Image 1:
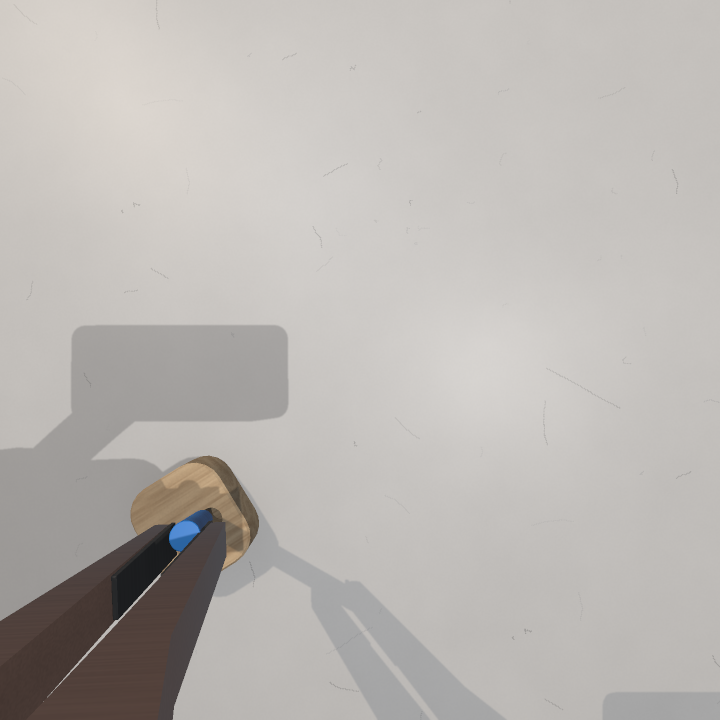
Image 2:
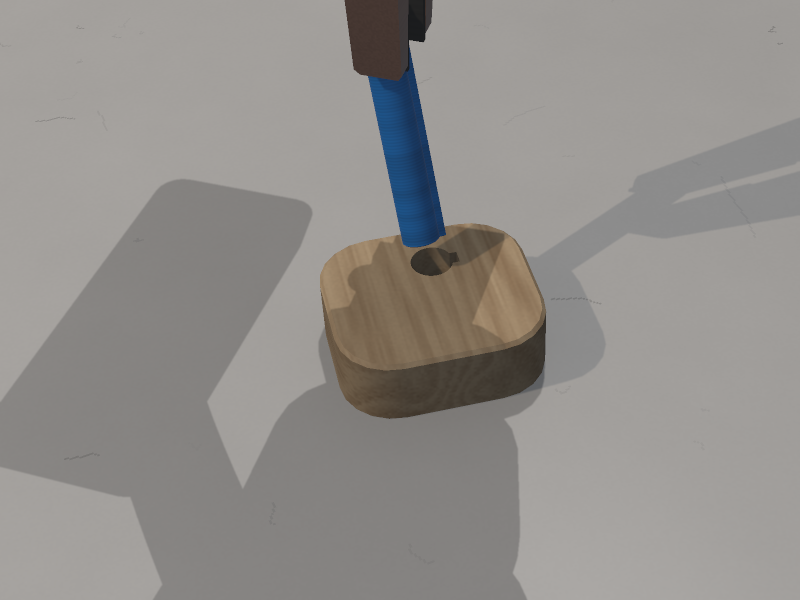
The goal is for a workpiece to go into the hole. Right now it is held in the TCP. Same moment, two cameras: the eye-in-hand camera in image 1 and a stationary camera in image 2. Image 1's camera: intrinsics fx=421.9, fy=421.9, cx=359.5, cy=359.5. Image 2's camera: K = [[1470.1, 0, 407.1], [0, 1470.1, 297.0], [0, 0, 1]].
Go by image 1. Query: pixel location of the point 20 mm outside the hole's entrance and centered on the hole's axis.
(188, 541)
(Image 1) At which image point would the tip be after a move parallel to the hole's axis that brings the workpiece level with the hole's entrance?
(208, 514)
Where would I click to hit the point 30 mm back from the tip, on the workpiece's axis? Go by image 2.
(391, 92)
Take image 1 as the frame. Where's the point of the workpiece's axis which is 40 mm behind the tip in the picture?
(188, 533)
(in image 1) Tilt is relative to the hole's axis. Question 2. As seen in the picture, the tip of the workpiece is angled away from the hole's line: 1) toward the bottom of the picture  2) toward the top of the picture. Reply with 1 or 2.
1
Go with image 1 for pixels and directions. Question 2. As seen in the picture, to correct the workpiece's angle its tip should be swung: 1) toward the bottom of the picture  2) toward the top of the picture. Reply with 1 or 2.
2
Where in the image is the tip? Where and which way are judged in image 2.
(421, 240)
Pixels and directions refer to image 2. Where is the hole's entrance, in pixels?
(431, 261)
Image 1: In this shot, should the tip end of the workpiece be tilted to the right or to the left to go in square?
It should be tilted to the right.
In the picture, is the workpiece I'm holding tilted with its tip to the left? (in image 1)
Yes
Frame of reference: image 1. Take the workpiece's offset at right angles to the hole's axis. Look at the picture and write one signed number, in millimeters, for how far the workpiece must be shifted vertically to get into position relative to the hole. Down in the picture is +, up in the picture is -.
+1.5 mm
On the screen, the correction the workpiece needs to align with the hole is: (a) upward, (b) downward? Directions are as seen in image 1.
(b) downward
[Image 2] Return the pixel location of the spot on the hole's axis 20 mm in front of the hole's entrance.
(427, 182)
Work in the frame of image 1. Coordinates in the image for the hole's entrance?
(211, 519)
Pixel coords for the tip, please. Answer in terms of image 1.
(201, 520)
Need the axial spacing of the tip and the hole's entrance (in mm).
6.1 mm
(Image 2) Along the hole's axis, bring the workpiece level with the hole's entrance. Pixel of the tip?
(422, 263)
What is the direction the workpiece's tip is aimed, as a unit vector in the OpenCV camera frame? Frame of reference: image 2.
[0.19, 0.90, 0.39]
